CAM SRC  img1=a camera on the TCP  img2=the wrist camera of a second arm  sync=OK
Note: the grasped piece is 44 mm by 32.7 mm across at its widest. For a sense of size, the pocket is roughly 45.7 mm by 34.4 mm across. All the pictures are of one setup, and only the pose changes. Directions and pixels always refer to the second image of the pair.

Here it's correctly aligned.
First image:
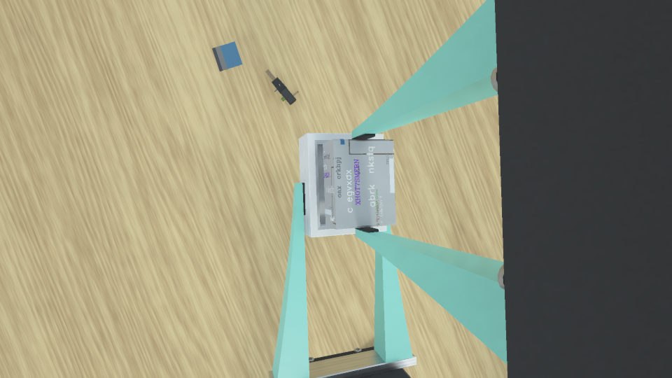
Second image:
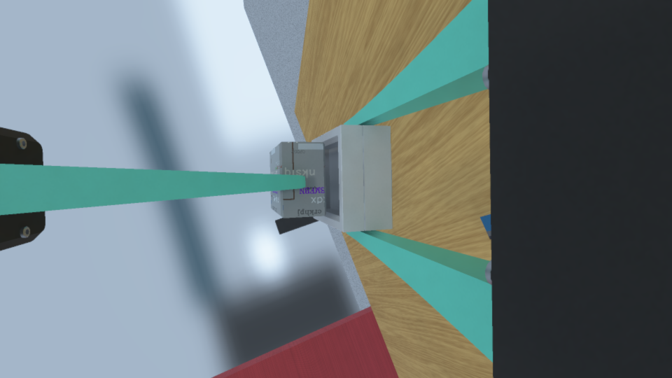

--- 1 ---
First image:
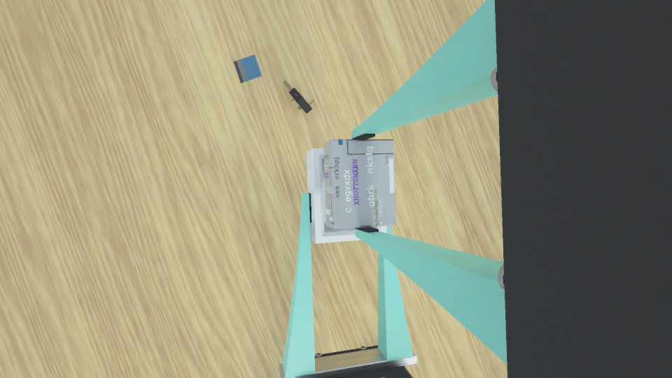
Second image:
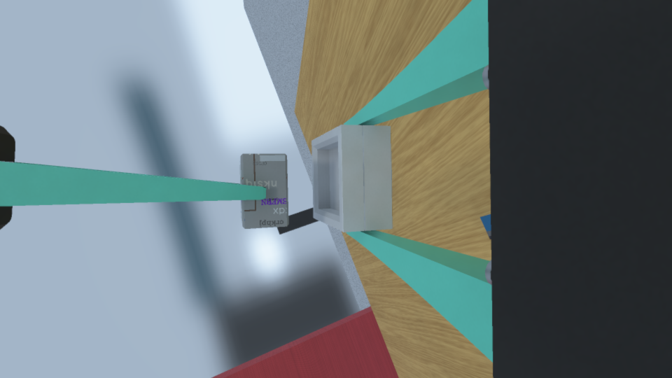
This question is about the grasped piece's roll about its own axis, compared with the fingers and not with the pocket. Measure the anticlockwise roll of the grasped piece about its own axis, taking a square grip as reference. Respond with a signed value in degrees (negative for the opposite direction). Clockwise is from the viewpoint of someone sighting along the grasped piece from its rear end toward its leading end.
0
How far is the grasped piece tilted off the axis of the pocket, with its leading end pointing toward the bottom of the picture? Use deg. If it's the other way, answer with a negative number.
0
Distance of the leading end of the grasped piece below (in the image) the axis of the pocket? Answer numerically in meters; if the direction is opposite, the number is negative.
+0.0045

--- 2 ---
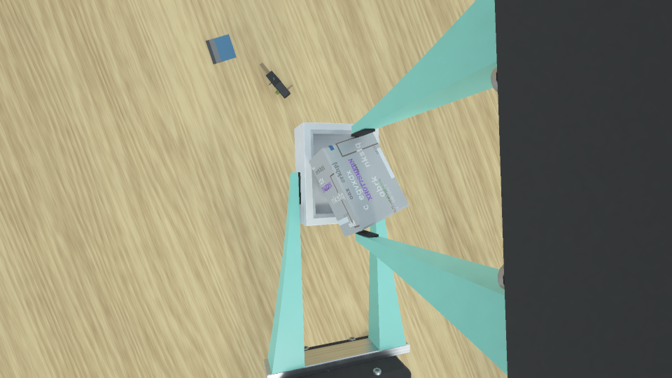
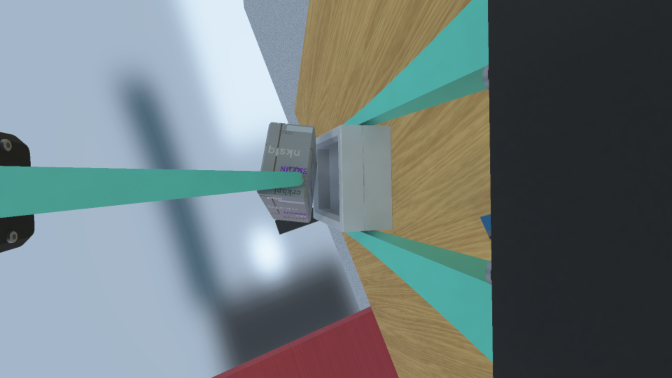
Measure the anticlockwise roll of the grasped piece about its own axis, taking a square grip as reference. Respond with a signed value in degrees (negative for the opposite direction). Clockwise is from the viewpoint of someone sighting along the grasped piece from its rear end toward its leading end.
+19
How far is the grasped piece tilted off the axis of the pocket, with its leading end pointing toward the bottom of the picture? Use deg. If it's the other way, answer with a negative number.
+7
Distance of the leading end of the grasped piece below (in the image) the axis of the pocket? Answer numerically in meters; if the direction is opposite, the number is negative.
0.0000

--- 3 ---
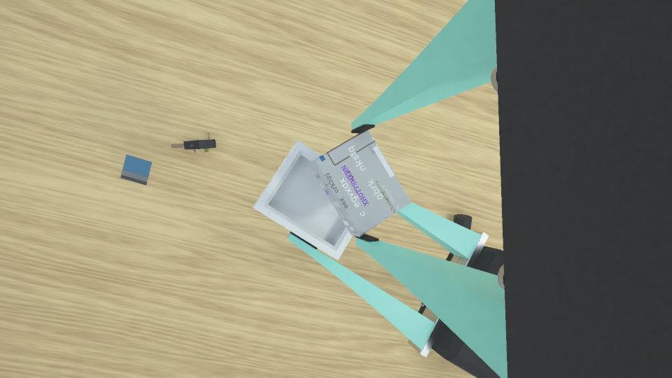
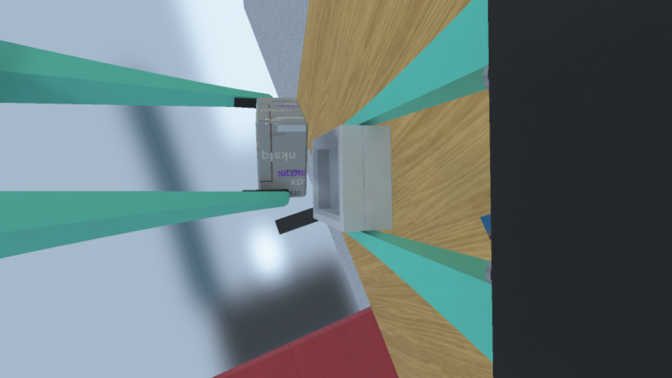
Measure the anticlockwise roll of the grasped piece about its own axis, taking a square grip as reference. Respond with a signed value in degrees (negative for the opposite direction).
+29
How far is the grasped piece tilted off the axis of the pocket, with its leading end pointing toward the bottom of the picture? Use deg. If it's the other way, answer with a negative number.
-1
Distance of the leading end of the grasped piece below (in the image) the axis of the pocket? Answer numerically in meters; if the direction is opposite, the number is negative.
-0.0174

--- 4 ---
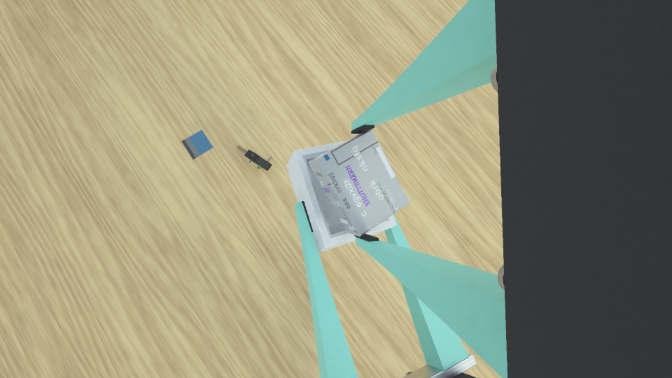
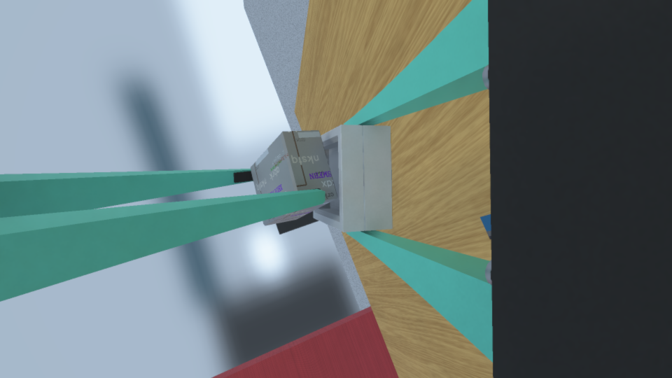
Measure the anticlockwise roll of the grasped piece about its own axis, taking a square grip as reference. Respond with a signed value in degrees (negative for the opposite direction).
+28
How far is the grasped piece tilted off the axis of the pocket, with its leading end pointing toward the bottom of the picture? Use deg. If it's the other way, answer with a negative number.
-5
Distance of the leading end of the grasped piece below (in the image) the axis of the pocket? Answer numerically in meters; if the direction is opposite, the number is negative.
-0.0005

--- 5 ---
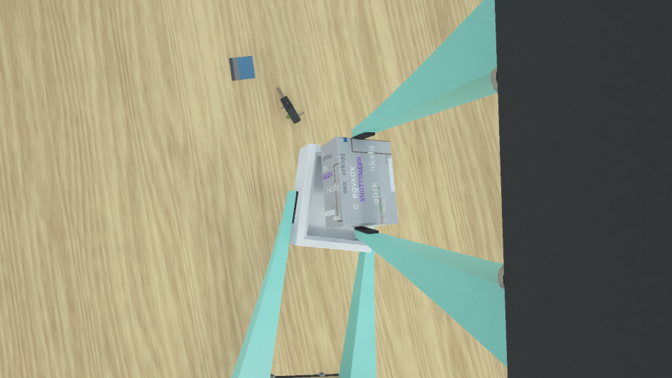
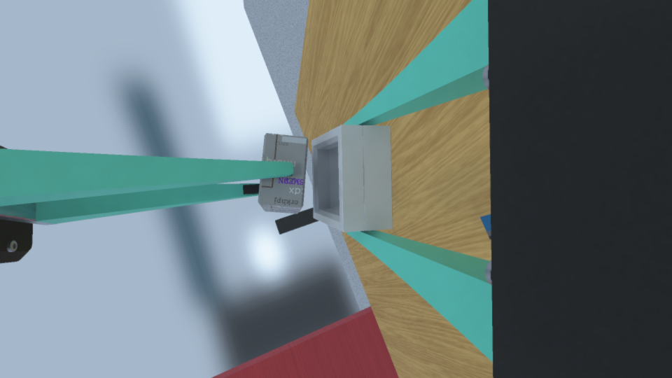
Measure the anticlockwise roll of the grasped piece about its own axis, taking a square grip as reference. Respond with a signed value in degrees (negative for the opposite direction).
-3
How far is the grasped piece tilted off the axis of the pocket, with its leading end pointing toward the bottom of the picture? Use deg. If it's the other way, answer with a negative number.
+6
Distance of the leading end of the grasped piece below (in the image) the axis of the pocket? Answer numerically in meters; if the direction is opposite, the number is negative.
+0.0001
